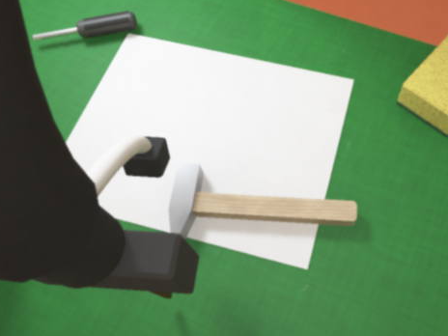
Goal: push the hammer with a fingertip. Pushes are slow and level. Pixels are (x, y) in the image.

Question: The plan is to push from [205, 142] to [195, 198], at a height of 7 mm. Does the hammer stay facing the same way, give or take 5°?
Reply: Yes
